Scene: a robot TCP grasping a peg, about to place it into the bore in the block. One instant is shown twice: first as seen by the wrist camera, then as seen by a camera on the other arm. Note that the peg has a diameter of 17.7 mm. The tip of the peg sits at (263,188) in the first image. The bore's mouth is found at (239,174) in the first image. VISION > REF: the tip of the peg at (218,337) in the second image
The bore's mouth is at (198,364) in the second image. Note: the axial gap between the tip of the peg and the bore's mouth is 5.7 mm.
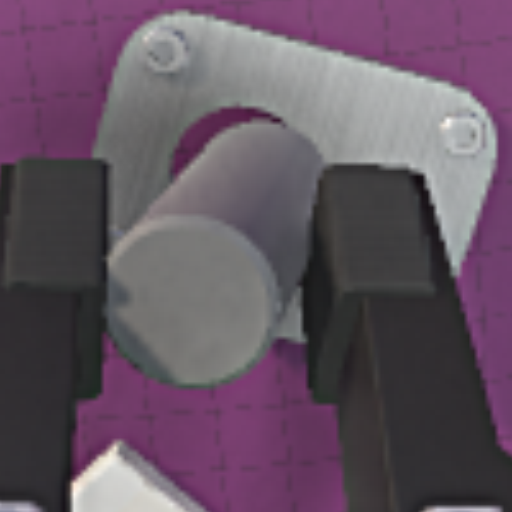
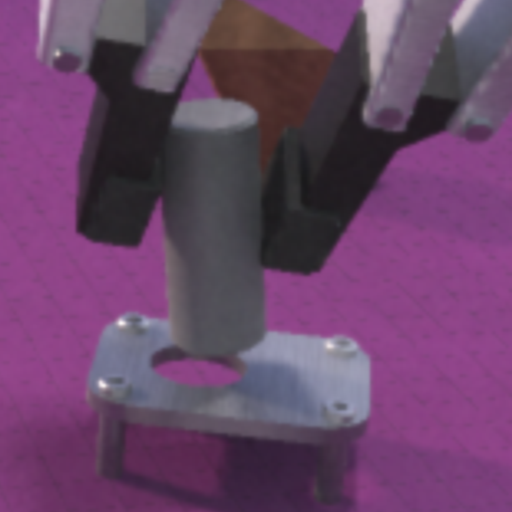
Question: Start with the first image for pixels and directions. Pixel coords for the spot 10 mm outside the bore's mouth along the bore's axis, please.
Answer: (236,195)

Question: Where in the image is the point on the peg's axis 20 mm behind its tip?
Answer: (232,235)

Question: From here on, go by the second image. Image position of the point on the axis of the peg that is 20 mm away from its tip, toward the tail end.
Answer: (213,236)

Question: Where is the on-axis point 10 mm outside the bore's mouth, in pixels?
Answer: (203,315)

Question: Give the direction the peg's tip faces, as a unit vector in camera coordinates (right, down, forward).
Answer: [0.08, 0.89, 0.46]

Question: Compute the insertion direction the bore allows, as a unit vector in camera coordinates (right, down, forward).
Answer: [-0.06, 0.89, 0.44]

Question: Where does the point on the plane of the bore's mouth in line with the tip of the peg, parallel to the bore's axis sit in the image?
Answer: (215,365)

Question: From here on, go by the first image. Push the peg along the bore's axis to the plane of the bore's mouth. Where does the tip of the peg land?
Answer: (264,176)

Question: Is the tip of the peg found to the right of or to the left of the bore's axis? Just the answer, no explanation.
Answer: right

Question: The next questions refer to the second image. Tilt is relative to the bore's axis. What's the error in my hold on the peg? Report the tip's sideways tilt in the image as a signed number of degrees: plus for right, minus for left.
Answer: 8°
